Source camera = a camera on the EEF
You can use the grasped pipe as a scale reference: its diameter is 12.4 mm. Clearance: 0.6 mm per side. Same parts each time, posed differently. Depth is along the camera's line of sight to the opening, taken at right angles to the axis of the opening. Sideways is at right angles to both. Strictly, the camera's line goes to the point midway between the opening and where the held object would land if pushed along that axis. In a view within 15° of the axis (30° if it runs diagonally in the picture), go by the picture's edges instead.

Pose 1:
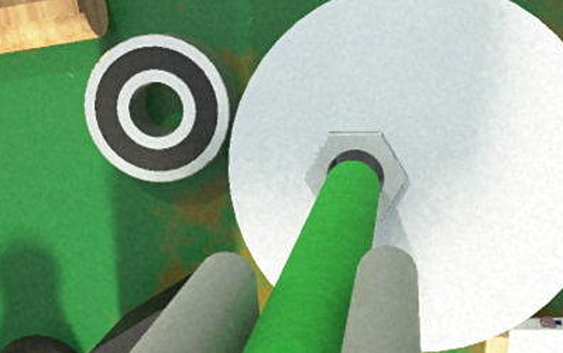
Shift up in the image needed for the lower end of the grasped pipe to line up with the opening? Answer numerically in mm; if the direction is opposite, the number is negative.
0
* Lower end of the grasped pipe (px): (352, 188)

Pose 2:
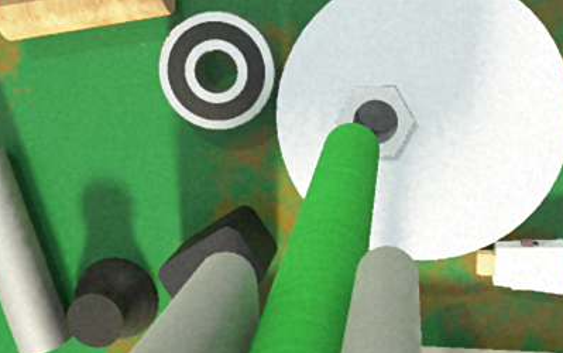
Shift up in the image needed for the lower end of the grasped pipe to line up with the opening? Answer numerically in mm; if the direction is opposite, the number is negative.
-4
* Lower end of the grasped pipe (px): (351, 150)

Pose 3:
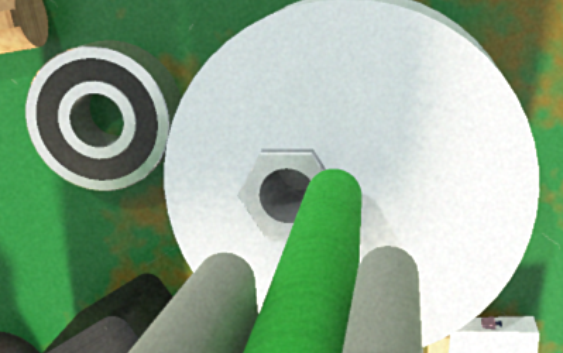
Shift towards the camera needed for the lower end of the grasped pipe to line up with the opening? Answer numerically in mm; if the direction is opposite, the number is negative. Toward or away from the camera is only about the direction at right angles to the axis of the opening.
-8
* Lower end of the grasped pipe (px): (334, 196)

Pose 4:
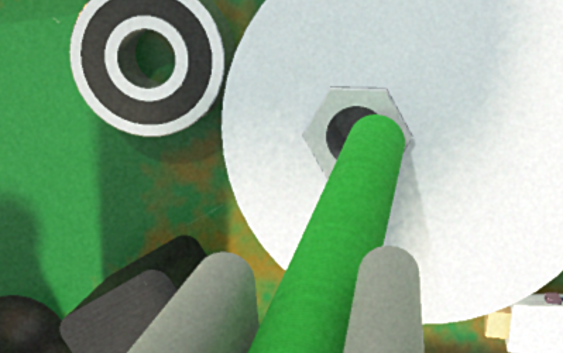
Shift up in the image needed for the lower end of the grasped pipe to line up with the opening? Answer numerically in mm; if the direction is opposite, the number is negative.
1
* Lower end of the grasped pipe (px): (376, 142)

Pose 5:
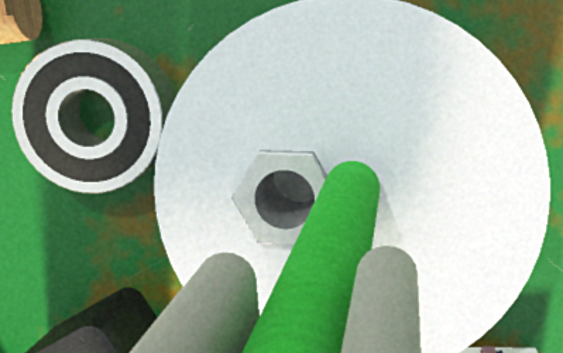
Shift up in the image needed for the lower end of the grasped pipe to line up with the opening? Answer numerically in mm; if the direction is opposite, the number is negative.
-3
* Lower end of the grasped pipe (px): (352, 188)

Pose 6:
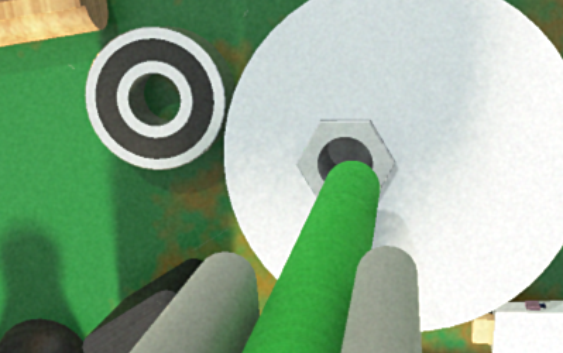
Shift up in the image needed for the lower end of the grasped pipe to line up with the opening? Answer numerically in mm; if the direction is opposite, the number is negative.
2
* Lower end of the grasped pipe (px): (352, 188)

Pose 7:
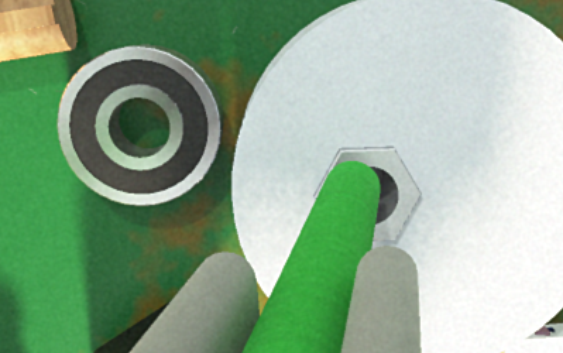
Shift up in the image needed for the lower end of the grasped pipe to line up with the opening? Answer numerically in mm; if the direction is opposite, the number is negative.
-2
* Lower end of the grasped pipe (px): (352, 188)

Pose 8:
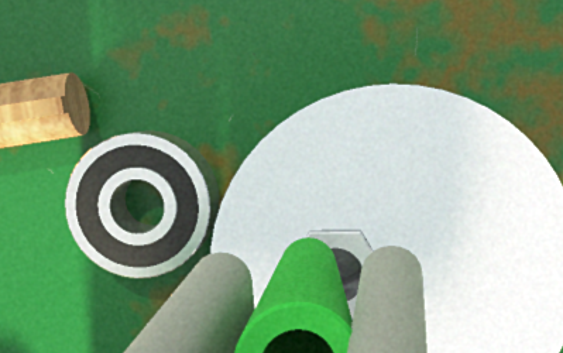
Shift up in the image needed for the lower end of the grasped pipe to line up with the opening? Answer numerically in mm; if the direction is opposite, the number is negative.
-5
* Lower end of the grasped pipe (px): (308, 265)
